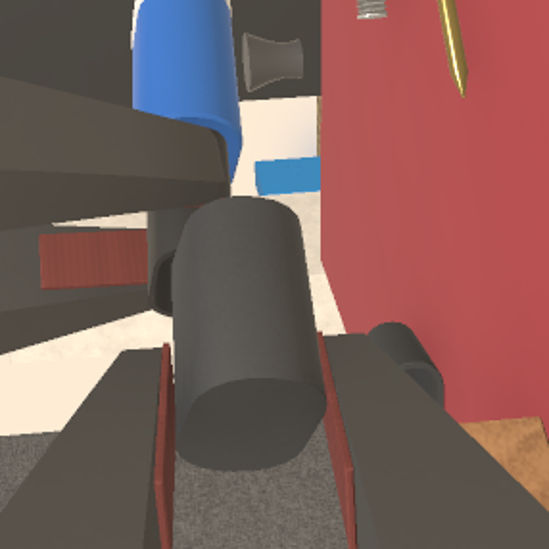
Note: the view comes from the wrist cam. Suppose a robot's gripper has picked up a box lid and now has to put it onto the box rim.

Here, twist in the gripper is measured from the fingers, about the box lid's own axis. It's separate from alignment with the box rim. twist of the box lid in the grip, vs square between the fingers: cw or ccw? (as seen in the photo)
cw
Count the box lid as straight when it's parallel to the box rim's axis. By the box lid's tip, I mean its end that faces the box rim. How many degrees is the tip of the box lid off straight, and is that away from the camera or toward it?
2.4°, away from the camera
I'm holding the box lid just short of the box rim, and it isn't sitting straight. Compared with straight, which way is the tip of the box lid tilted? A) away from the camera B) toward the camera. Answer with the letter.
A
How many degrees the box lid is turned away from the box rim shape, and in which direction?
3.9° clockwise
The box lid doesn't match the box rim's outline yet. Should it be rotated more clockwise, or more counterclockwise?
It should be rotated more counterclockwise.
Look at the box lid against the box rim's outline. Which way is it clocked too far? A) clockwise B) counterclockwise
A
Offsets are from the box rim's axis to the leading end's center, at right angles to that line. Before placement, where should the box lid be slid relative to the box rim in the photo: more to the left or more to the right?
It should be slid more to the left.
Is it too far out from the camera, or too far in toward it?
Too far in toward the camera, 12.0 mm.
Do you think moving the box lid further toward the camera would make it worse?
Yes
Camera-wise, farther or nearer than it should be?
Nearer
